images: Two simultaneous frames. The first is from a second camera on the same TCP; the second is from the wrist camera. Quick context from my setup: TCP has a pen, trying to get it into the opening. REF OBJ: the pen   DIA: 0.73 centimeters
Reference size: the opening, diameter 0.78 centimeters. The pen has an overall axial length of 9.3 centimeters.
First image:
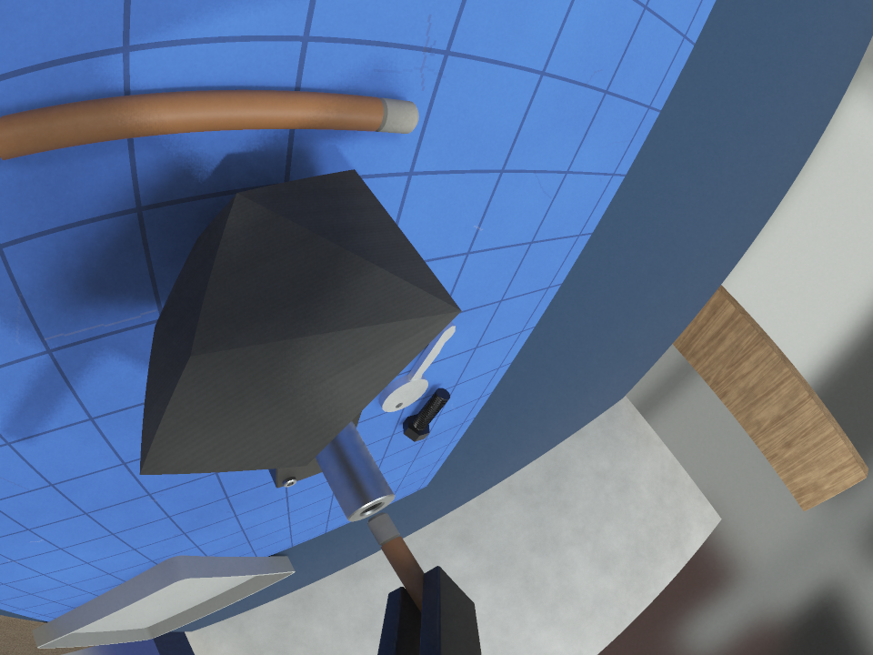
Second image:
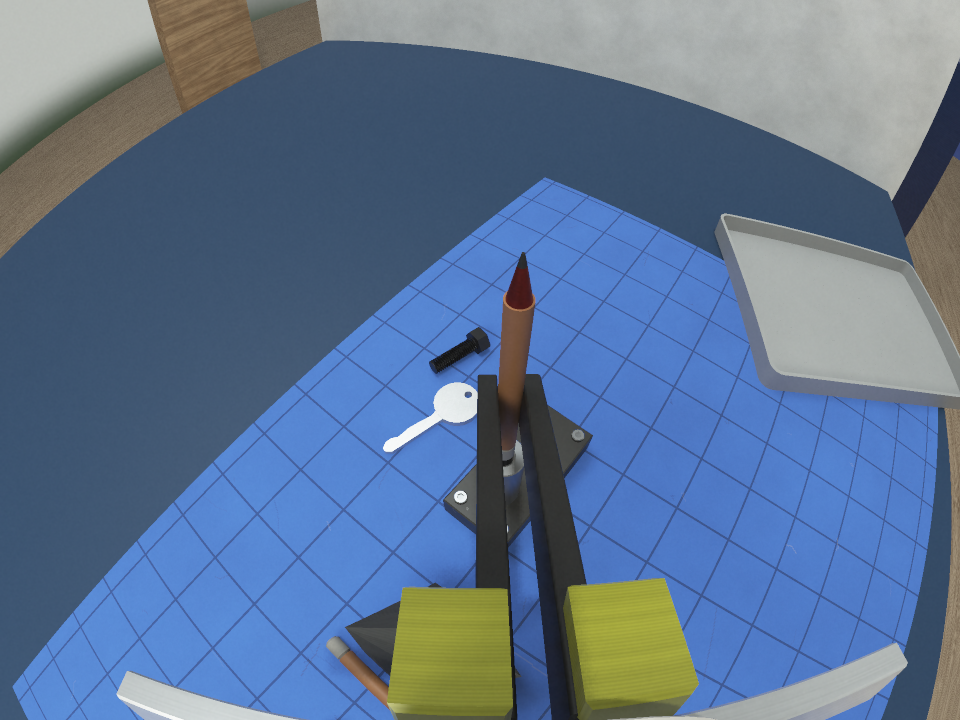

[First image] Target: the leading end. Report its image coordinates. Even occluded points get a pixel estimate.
(375, 516)

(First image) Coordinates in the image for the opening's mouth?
(372, 509)

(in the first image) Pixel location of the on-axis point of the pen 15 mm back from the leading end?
(400, 557)

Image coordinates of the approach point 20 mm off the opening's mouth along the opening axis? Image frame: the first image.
(404, 564)

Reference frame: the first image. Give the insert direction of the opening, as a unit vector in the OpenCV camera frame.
[-0.52, -0.71, 0.47]

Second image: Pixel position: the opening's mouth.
(503, 455)

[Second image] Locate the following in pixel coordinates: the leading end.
(504, 452)

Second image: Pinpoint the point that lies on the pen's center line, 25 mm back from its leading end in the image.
(507, 419)

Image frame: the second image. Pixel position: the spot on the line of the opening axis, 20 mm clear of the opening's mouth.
(506, 430)

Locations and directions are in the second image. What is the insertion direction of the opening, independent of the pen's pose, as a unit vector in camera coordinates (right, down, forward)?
[0.00, 0.59, 0.81]

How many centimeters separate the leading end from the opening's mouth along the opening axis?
0.3 cm

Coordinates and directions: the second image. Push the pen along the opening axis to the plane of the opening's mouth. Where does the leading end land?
(503, 455)

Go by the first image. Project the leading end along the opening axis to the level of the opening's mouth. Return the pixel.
(371, 509)
